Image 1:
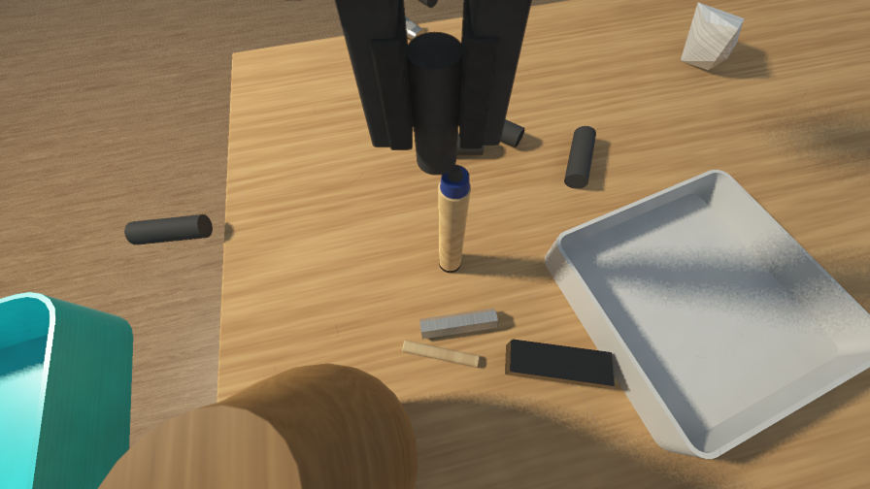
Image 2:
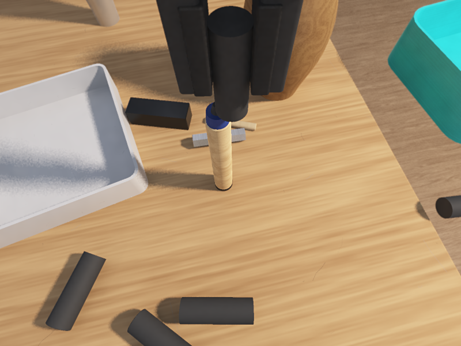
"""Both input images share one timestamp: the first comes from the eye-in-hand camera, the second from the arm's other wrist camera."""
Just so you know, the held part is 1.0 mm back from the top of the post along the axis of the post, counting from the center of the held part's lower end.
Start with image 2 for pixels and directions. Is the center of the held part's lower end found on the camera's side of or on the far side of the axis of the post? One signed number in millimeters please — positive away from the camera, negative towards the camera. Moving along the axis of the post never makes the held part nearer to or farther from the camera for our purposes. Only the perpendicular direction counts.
-4.5
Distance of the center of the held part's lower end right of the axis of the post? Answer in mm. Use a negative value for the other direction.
8.2
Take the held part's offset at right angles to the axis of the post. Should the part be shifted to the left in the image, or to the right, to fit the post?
It should be shifted to the left.
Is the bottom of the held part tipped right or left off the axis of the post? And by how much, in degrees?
0 degrees
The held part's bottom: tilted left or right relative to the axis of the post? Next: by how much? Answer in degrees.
0 degrees
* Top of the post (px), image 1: (455, 168)
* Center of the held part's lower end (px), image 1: (436, 159)
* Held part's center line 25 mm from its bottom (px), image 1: (435, 115)
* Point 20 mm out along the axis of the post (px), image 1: (458, 135)
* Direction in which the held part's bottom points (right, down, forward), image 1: [0.02, 0.43, 0.90]
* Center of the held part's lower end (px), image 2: (231, 109)
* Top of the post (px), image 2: (216, 104)
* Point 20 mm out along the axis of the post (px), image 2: (213, 76)
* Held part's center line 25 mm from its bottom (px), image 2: (231, 73)
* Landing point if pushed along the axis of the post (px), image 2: (231, 110)
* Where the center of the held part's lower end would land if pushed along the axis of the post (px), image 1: (436, 161)
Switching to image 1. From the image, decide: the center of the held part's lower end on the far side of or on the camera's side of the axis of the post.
Far side
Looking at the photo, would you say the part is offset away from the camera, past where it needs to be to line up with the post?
Yes
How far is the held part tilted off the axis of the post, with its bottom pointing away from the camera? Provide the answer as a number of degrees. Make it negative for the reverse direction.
0
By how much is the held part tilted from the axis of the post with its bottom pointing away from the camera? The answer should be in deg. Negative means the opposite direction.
0
